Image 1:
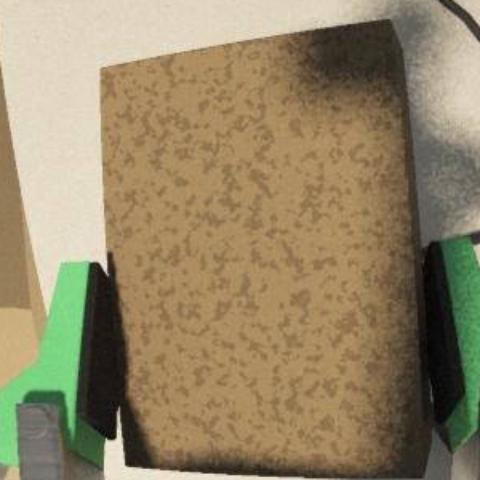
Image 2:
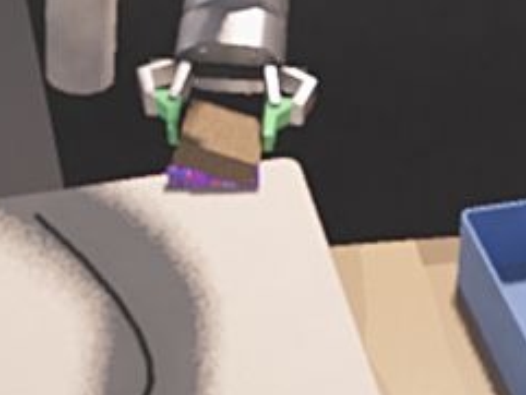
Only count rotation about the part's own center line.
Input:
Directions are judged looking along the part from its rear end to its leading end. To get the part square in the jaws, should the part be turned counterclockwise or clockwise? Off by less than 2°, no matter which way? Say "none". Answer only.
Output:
clockwise
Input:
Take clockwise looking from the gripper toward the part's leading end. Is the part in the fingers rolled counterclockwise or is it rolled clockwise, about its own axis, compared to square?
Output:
counterclockwise
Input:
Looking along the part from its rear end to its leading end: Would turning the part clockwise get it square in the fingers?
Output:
yes
